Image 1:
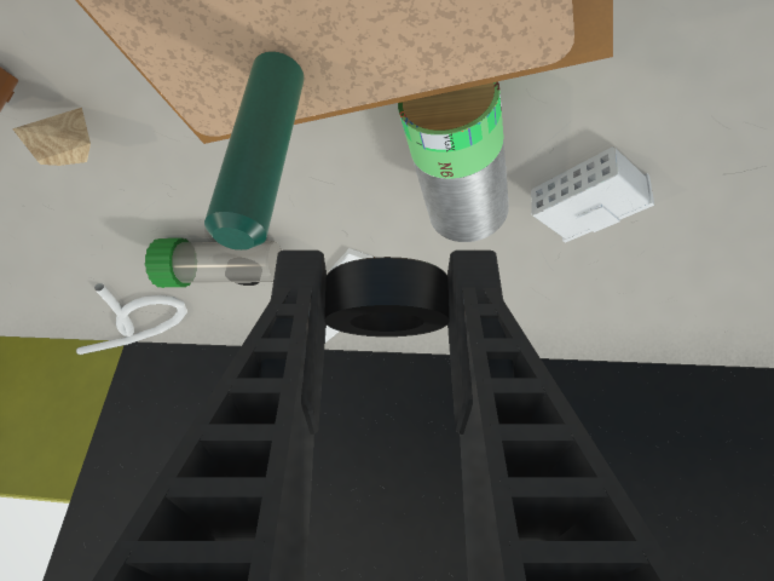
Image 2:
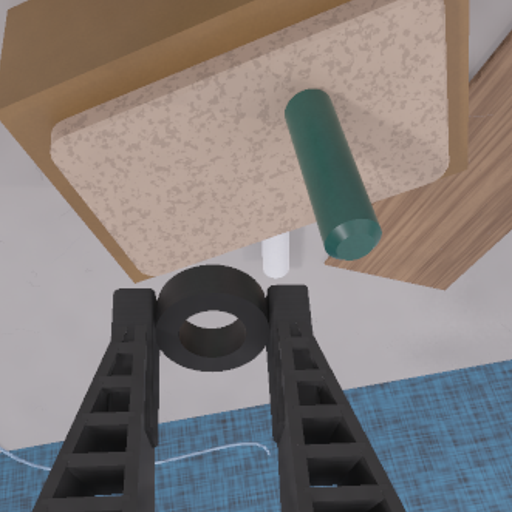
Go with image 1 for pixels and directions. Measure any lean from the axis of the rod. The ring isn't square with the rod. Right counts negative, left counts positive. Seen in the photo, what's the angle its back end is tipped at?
-7°
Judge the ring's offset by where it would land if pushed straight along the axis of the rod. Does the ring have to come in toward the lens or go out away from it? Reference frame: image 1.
out
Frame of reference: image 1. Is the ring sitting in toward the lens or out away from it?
in
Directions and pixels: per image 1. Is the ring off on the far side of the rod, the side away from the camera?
No
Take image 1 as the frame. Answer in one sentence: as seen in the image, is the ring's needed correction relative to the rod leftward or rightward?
Its needed correction is leftward.
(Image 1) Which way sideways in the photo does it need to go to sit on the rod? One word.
left
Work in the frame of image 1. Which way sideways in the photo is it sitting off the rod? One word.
right
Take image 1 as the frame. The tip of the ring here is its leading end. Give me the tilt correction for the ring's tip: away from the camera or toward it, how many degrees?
Away from the camera, 8°
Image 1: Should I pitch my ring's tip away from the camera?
Yes.
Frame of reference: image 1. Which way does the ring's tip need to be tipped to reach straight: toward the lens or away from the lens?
Away from the lens, by 8°.
